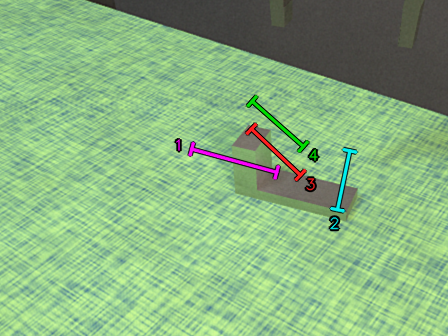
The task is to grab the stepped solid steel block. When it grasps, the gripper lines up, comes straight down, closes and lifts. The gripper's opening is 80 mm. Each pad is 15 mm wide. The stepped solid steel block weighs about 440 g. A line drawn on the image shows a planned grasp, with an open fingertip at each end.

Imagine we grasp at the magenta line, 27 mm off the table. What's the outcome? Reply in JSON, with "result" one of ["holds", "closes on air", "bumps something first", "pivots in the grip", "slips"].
{"result": "holds"}
